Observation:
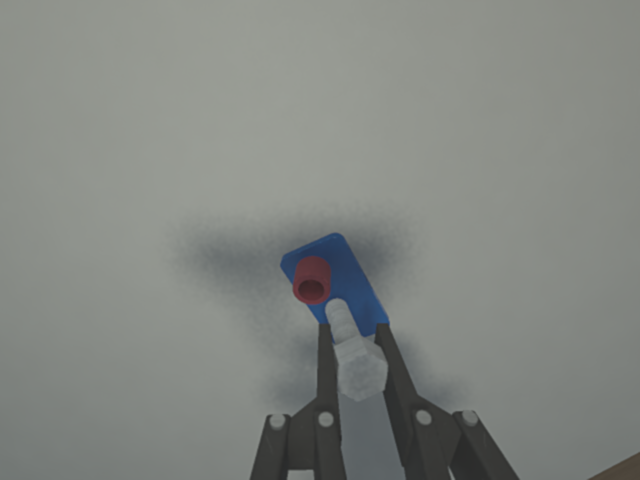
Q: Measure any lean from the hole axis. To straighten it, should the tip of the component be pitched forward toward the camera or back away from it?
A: The tip should be pitched forward toward the camera.
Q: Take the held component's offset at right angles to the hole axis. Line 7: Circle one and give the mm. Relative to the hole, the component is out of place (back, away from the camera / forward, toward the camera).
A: Back, away from the camera, 1.7 mm
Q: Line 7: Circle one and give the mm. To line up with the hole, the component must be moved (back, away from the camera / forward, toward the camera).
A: Forward, toward the camera, 1.7 mm
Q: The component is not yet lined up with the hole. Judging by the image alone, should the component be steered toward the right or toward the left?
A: Toward the left
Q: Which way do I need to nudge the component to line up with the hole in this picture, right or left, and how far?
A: Left, 15.0 mm
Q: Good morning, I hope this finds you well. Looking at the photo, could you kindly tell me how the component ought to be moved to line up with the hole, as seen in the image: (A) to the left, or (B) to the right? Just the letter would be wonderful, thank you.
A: A
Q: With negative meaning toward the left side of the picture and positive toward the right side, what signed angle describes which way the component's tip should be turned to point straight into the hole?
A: +10°
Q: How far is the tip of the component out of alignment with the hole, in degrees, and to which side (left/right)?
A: 10 degrees, left
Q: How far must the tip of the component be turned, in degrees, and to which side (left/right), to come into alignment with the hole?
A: 10 degrees, right
